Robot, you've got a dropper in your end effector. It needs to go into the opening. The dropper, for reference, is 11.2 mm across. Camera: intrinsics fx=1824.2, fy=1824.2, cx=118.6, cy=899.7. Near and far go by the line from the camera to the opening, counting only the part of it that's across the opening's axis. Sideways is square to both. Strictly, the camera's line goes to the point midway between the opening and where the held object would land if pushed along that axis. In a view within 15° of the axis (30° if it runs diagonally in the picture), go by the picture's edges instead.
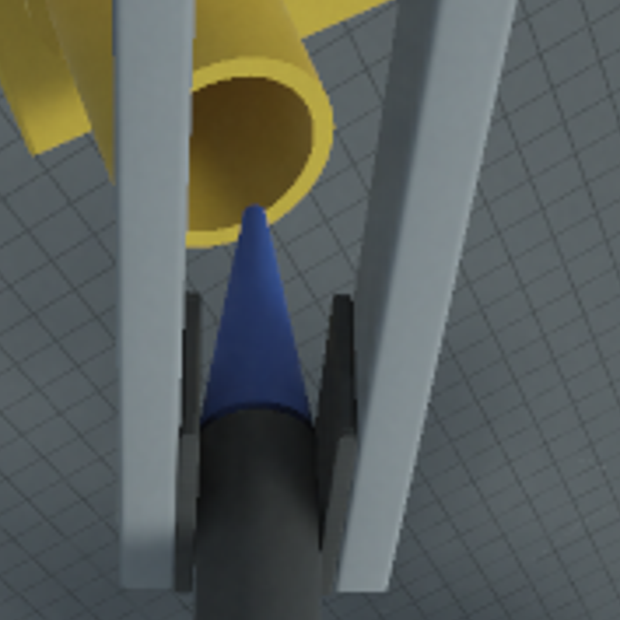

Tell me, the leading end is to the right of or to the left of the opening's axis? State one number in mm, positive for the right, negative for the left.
+0.6
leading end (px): (254, 213)
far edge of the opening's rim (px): (250, 219)
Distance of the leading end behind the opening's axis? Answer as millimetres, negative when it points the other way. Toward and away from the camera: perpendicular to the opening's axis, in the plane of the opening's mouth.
+0.9
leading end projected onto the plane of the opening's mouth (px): (232, 160)
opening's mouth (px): (224, 157)
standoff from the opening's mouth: 7.6 mm
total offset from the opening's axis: 1.0 mm
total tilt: 17°
